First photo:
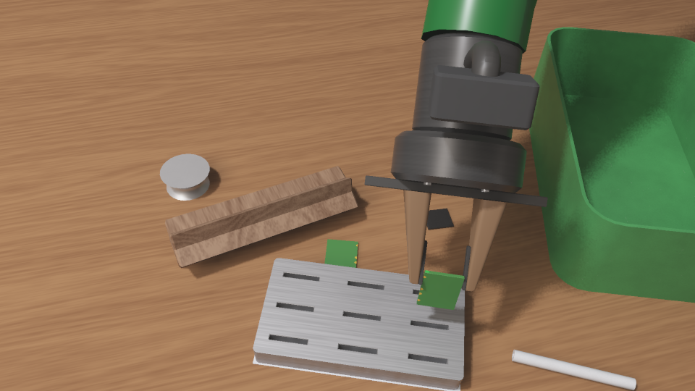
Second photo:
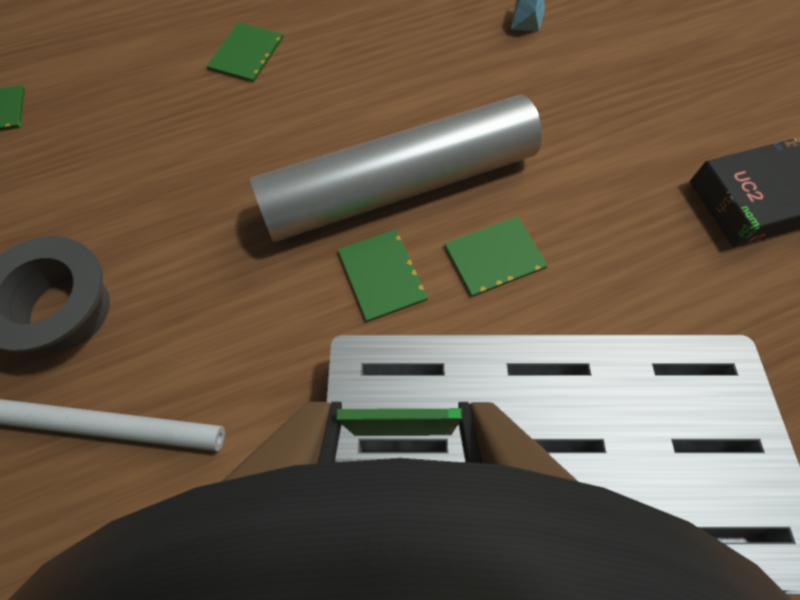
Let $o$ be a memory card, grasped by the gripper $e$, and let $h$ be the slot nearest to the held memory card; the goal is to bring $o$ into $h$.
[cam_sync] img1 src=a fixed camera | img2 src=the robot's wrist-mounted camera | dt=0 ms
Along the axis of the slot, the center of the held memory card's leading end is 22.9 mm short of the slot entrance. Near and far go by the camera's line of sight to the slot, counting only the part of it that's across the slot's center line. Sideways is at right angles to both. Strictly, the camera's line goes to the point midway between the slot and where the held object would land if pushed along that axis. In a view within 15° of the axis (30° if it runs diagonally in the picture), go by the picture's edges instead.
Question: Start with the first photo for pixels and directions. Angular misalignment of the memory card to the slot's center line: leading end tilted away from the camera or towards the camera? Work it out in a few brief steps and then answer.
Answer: If it were straight, the memory card would be seen about 29° from end-on
It's seen about 38° from end-on
Its rear end leans 38 - 29 = 9° away from the camera, so its leading end points towards the camera
Final answer: Towards
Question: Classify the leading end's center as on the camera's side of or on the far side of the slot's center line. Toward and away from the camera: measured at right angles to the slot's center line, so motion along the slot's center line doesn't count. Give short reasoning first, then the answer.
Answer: The first photo: leading end at (435, 306), slot at (429, 324)
The second photo: leading end at (402, 431), slot at (402, 445)
Let g be the gap along the axis, d the offset away from the first photo's camera, and s the offset to the right in the first photo
s ≈ -0.4 mm
In the first photo it looks 12.3 mm out along the axis: 0.46 g + 0.89 d = 12.3
In the second photo it looks 3.4 mm out along the axis: 0.24 g - 0.95 d + 0.19 s = 3.4
Solving: g = 22.7 mm, d = 2.1 mm
Final answer: Far side
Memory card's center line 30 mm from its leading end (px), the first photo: (444, 276)
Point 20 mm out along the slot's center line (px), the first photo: (434, 311)
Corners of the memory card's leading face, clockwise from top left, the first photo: (416, 302), (453, 307), (453, 310), (416, 304)
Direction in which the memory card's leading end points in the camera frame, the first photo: [-0.08, 0.73, 0.68]
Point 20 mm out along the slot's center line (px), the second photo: (403, 426)
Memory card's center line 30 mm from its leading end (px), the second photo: (399, 415)
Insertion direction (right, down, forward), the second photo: [0.00, 0.49, 0.87]
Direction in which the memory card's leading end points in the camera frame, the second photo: [0.03, 0.34, 0.94]
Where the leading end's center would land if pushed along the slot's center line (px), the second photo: (402, 453)
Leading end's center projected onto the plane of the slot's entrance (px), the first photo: (430, 322)
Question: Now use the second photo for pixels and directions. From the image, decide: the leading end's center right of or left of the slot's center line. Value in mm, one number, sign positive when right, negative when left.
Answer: -0.1
